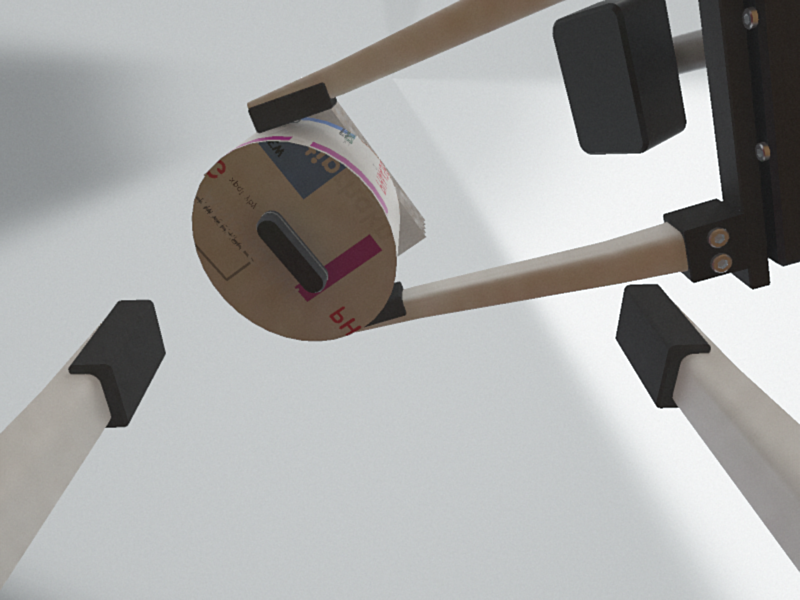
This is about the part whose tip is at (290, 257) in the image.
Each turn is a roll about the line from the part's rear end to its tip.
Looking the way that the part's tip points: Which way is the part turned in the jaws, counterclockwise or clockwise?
Clockwise
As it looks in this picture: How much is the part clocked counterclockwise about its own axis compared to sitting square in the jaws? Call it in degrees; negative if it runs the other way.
18
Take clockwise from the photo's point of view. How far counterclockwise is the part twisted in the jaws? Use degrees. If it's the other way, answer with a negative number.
18
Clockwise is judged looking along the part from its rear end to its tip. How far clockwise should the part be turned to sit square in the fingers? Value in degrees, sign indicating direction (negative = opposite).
-18
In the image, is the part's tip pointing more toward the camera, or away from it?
Toward
